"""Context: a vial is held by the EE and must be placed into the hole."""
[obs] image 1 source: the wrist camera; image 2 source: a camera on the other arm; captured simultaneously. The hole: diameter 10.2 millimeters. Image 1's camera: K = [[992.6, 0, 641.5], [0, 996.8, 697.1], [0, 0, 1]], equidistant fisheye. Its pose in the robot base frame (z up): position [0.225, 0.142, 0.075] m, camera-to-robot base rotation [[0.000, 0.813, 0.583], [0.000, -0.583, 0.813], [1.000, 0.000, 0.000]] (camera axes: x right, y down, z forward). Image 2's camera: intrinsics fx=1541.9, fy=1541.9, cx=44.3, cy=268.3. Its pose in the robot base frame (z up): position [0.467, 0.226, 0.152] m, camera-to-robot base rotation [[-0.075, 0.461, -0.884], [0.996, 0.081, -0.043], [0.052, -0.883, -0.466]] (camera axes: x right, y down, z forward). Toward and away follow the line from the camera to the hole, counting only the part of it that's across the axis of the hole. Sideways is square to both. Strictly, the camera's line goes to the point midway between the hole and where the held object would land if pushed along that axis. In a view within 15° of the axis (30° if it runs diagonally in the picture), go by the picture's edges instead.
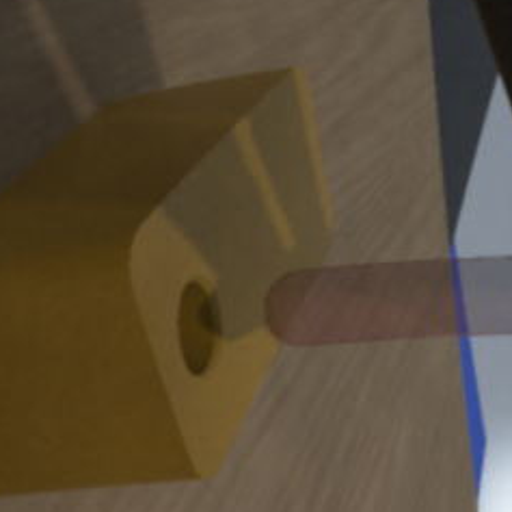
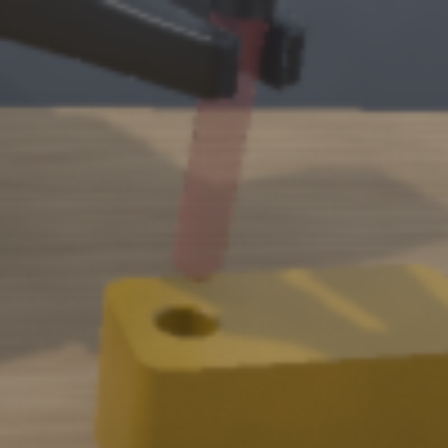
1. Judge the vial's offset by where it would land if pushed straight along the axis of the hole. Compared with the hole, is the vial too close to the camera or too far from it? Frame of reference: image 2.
Too far
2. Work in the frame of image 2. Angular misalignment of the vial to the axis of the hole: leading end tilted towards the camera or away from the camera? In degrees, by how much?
Away, 0.7 deg
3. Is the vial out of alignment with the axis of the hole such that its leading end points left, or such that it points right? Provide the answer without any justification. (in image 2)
Left
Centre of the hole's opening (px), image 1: (200, 327)
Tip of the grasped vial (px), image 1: (266, 311)
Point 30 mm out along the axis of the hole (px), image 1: (477, 305)
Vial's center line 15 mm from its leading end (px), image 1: (406, 300)
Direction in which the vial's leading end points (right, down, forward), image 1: [-1.00, 0.02, -0.05]
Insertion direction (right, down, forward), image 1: [-1.00, 0.00, 0.00]
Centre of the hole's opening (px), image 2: (186, 320)
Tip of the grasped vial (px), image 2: (194, 278)
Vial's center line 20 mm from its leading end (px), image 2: (214, 165)
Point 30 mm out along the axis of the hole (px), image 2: (204, 151)
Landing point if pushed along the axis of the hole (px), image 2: (190, 318)
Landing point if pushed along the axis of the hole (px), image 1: (202, 318)
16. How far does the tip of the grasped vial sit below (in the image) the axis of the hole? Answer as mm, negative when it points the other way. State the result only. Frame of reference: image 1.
-1
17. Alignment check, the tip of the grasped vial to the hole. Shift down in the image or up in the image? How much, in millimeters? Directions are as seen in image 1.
Down, 1 mm
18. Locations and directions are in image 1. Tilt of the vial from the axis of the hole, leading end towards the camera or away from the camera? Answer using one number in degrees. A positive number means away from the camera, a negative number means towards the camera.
-3.2
